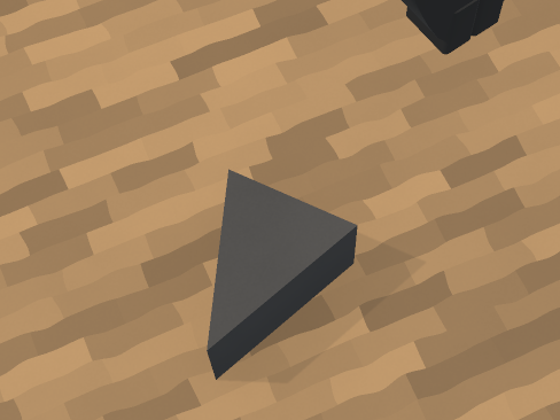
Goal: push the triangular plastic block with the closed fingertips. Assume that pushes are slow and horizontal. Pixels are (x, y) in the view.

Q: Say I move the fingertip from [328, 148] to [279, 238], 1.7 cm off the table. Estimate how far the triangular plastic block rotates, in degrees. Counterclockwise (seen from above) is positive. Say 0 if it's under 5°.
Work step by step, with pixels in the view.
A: In the view, it goes mostly down.
The center of mass is at [267, 265]. Projected to the push's height, it's at [266, 259].
The push's line passes through the center of mass.
Pushing down, through the center of mass, slides it with almost no turn.
Answer: 0
